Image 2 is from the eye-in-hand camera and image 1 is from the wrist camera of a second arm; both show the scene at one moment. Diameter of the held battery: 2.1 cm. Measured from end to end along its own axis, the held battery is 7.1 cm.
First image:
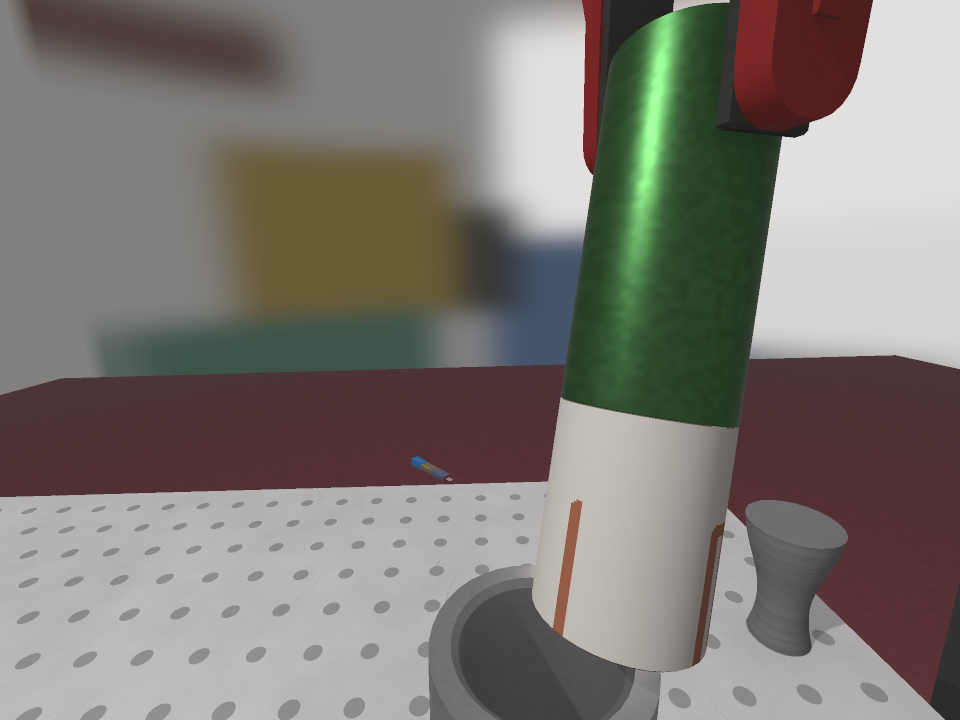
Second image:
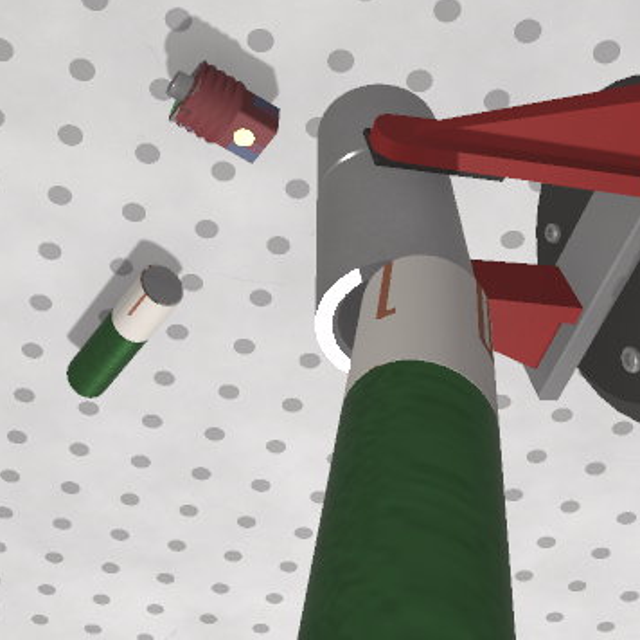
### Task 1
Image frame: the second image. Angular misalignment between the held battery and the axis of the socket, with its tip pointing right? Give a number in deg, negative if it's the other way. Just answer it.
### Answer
7
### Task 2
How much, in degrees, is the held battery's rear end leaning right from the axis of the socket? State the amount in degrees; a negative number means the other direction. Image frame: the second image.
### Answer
-7
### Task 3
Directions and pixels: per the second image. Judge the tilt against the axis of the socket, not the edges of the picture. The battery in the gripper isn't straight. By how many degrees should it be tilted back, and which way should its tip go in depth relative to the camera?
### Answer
13°, tip toward the camera
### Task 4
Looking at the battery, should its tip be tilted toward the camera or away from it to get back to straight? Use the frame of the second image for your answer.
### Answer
toward
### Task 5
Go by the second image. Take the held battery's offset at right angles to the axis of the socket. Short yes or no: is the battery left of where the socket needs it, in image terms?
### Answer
No
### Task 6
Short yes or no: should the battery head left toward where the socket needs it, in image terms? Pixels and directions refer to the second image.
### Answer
Yes
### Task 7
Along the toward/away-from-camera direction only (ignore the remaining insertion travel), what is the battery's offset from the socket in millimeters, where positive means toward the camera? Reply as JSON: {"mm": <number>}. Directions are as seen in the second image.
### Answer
{"mm": 7.7}
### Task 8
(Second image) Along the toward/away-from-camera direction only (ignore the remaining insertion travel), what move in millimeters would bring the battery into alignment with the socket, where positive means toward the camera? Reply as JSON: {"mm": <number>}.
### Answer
{"mm": -7.7}
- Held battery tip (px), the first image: (613, 614)
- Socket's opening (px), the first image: (540, 640)
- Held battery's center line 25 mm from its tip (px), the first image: (642, 419)
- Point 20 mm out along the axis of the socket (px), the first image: (545, 503)
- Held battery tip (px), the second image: (425, 312)
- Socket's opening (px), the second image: (399, 325)
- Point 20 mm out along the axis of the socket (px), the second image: (411, 429)
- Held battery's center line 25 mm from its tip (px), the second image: (419, 423)
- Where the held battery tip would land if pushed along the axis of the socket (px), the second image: (421, 289)
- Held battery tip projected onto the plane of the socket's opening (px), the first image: (611, 647)
